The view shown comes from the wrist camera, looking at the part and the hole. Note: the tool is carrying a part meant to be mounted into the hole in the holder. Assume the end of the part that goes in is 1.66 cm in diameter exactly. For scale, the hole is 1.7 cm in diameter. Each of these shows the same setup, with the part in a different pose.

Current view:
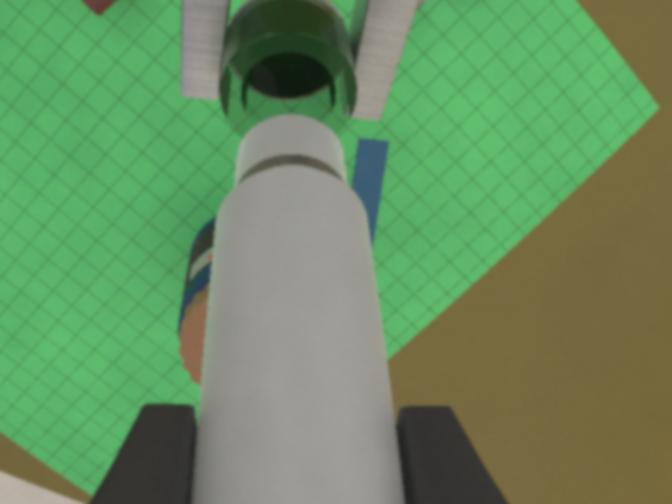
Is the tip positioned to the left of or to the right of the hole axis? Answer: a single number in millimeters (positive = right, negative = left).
0.0

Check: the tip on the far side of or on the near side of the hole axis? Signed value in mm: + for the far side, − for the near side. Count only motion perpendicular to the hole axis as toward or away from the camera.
0.0

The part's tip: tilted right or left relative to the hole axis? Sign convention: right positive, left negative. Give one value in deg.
0
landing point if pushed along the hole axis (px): [288, 95]
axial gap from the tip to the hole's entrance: 20.9 mm

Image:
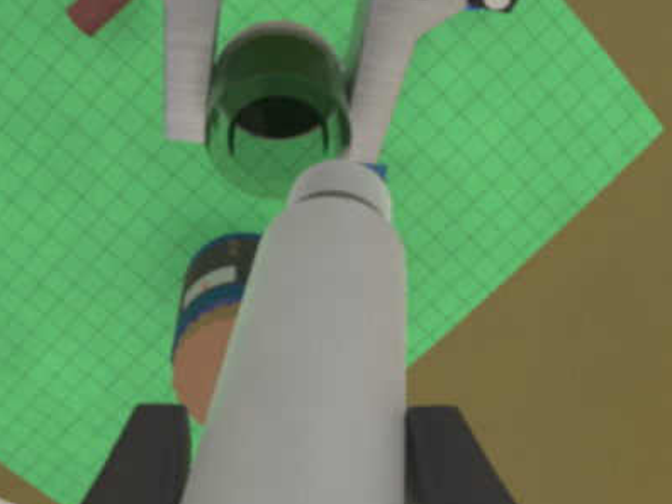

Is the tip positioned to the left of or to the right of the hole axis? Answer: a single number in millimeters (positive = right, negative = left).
9.5

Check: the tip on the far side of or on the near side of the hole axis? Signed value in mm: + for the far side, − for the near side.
6.8

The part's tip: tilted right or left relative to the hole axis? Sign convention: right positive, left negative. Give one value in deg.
7
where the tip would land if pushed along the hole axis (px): [336, 171]
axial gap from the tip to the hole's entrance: 9.9 mm

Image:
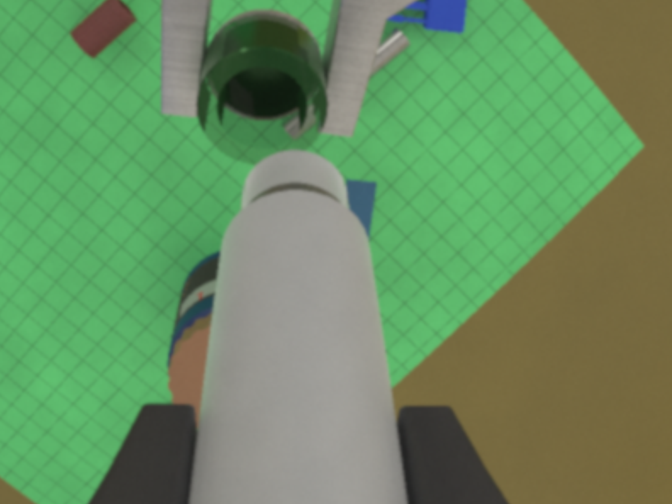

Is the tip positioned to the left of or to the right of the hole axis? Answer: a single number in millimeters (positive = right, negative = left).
5.6

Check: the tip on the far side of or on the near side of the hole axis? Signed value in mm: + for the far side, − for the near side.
3.1

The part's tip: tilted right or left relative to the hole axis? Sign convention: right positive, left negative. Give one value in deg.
1
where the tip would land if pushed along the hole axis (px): [291, 123]
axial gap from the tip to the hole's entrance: 26.1 mm
